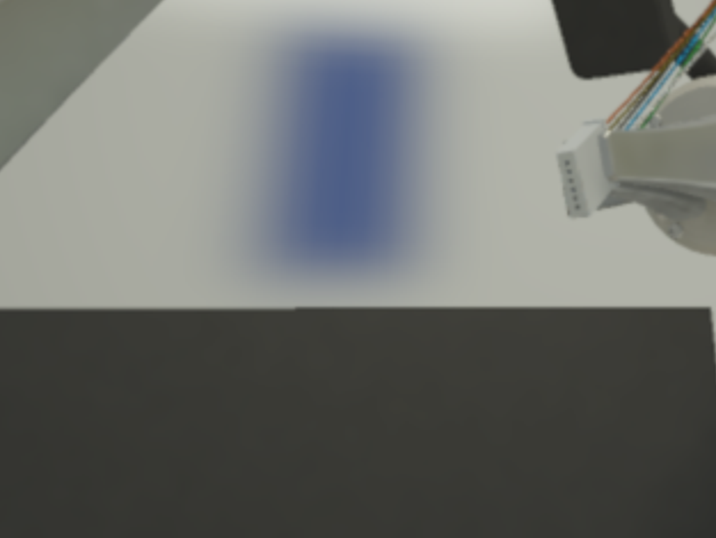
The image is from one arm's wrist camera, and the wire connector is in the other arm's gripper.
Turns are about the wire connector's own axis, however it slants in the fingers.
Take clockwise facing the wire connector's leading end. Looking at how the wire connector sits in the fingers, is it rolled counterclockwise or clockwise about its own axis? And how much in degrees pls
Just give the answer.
clockwise, 6°
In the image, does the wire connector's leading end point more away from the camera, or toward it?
toward
